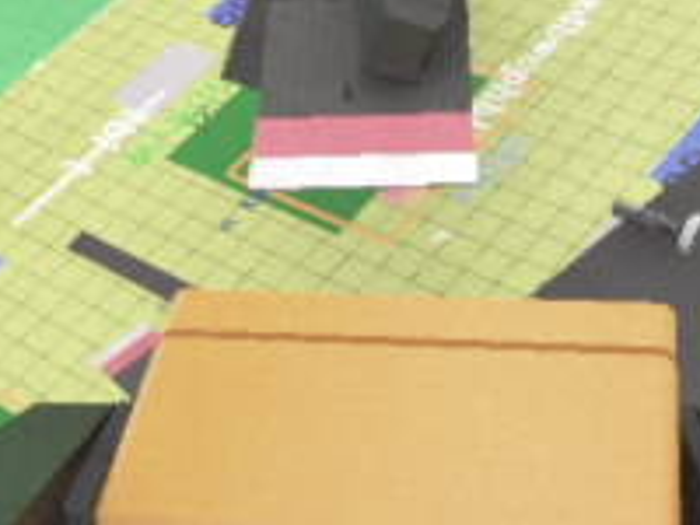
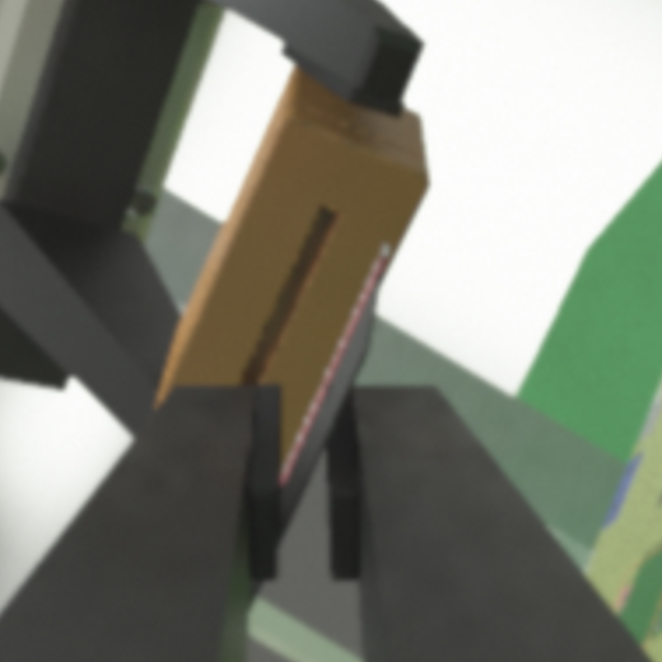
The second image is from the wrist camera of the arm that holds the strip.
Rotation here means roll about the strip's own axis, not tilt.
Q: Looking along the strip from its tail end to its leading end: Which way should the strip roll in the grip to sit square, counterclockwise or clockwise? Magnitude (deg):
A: 23 degrees counterclockwise
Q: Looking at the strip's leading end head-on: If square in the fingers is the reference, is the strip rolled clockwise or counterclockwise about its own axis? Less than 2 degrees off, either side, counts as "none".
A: Counterclockwise
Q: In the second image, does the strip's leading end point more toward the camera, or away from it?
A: Away
